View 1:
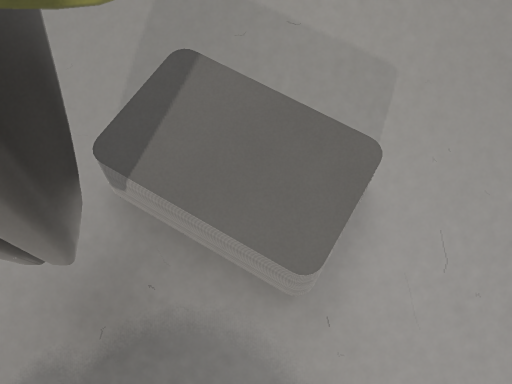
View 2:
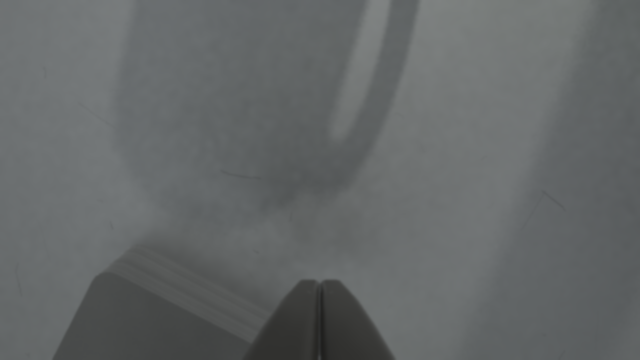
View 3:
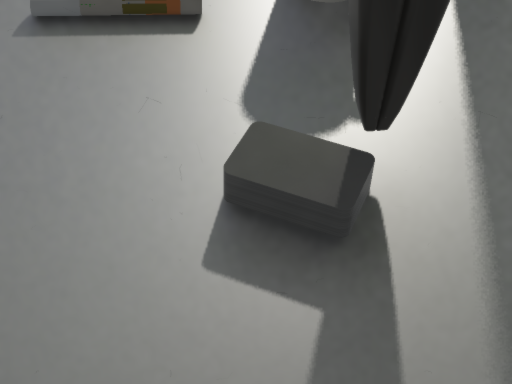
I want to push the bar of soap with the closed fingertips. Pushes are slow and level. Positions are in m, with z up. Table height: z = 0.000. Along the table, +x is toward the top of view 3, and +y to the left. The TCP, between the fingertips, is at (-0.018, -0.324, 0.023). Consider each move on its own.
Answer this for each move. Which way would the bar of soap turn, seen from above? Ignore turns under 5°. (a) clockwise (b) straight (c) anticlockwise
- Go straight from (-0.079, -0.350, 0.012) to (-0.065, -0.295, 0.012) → b
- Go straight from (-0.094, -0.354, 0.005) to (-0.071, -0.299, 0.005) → b
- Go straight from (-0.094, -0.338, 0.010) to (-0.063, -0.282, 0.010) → b
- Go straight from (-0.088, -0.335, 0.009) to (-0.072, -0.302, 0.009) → b
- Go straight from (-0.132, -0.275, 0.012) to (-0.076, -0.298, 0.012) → c
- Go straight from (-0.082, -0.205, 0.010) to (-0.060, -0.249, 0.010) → a
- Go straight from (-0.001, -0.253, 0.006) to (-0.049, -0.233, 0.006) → c
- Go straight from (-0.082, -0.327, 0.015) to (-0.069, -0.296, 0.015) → b
